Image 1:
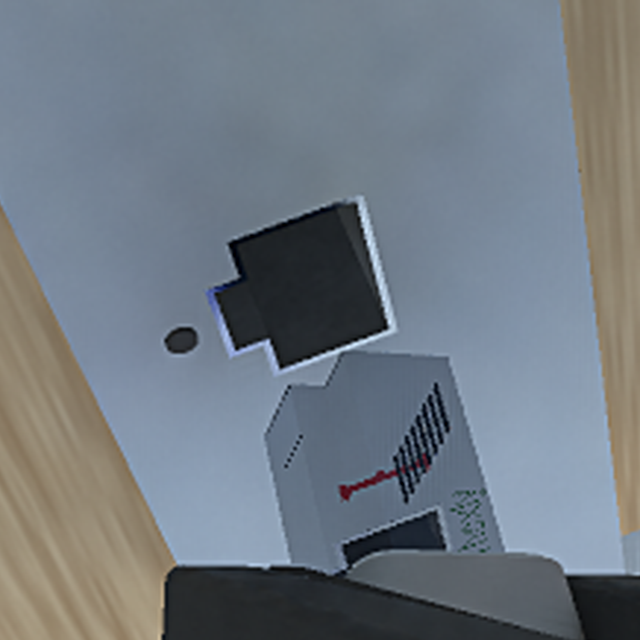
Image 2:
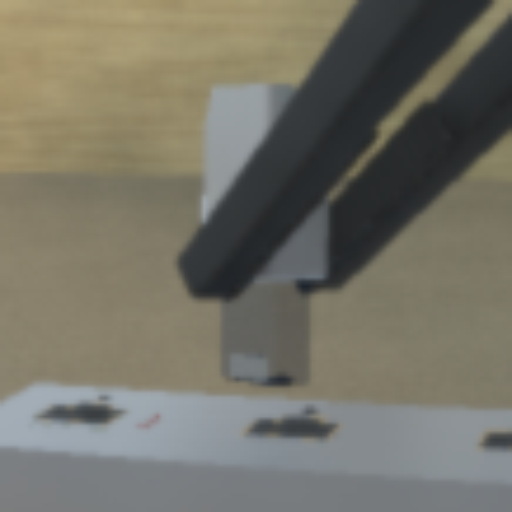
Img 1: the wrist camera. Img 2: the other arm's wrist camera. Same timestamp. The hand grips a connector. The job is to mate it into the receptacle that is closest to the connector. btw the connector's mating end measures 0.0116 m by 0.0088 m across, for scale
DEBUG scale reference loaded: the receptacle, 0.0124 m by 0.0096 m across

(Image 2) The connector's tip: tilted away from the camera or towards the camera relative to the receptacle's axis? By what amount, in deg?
towards, 6°

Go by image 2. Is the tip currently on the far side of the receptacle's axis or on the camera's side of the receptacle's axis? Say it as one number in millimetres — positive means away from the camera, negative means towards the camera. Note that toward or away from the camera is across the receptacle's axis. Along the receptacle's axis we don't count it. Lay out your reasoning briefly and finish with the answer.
Image 2: tip at (264, 380), receptacle at (292, 429)
Image 1: tip at (362, 412), receptacle at (316, 288)
Let g be the gap along the axis, d the offset away from image 2's camera, and s the offset to the right in image 2
s ≈ -3.6 mm
In image 2 it looks 7.2 mm out along the axis: 0.95 g + 0.3 d = 7.2
In image 1 it looks -0.3 mm across the axis (right is positive): -0.96 d - 0.27 s = -0.3
Solving: g = 7.2 mm, d = 1.3 mm
Answer: 1.3

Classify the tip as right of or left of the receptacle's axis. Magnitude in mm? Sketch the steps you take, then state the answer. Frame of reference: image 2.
Tip at (264, 380), receptacle at (292, 429)
Gap along the axis ≈ 7.1 mm
Pushed straight in, it lands at (266, 427)
Its miss has a component of 25.2 px left
Scale that way ≈ 6.92 px/mm
Offset = 25.2 / 6.92 = 3.6 mm
Answer: left, 3.6 mm

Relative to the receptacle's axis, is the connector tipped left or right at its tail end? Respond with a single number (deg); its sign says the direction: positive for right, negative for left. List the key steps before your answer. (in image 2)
Tip at (264, 380)
30 mm back along its center line: (265, 172)
If it were straight, that would be at (257, 173)
The difference has a component of 8.2 px right
At about 7.11 px/mm, that's 8.2 / 7.11 = 1.2 mm
Its tail end leans asin(1.2 / 30) = 2° that way, so its tip points left
Answer: 2

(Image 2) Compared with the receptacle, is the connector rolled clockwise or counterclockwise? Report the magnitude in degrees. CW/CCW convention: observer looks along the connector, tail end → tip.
clockwise, 29°

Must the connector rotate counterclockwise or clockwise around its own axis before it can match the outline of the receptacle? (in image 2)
counterclockwise
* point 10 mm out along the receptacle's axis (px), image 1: (367, 411)
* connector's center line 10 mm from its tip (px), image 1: (397, 550)
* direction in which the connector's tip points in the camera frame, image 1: [-0.18, -0.77, 0.61]
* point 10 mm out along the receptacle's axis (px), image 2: (289, 362)
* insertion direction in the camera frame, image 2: [0.00, 0.98, 0.19]
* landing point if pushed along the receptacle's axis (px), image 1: (327, 327)

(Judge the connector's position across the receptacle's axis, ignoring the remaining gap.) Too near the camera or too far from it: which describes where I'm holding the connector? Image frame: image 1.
Too far from it.

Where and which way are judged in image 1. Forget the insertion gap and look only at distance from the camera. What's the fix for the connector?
Move it toward the camera.
